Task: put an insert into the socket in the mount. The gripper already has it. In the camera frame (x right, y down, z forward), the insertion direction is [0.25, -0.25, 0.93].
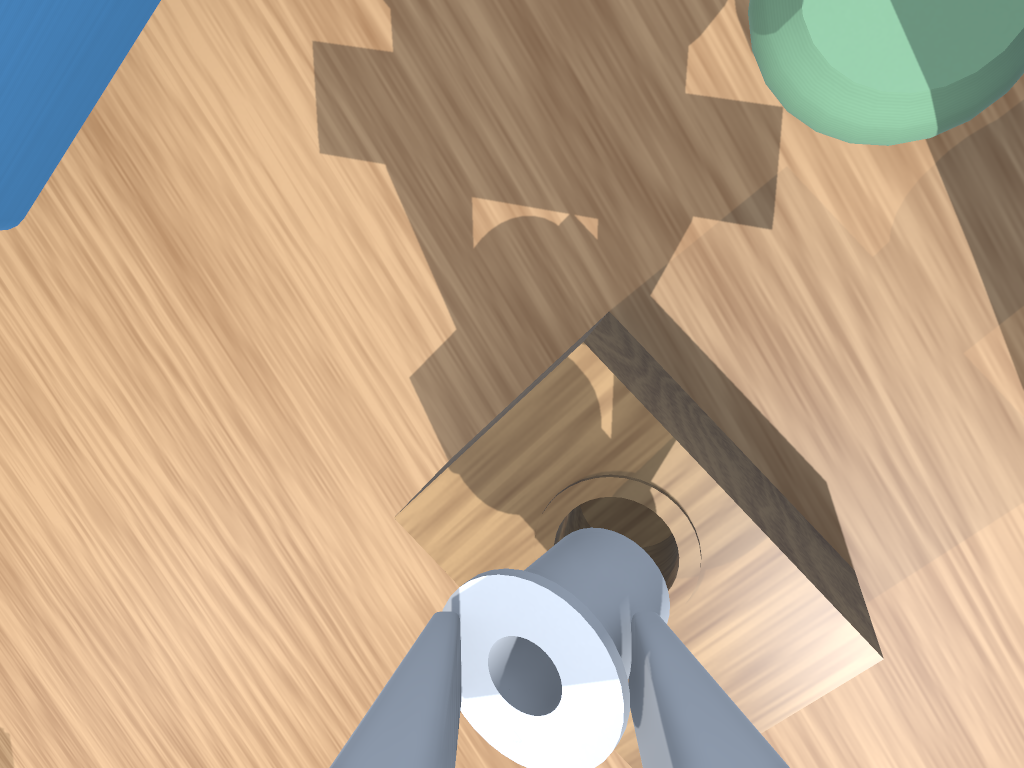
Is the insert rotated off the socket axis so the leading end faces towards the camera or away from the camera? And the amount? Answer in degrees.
4 degrees towards

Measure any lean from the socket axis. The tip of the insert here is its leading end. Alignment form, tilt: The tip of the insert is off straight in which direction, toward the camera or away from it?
The tip is off straight by 4° toward the camera.

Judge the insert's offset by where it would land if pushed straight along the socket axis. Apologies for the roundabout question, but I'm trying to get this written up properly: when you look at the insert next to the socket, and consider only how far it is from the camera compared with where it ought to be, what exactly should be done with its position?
Move it closer to the camera

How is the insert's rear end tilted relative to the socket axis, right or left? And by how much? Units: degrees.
17 degrees left
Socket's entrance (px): [615, 555]
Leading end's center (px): [606, 590]
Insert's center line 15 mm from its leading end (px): [564, 634]
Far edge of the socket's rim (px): [600, 607]
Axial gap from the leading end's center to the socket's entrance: 11.1 mm
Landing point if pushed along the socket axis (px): [615, 560]
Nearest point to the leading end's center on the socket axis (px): [606, 585]
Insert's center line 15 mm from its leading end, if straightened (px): [592, 640]
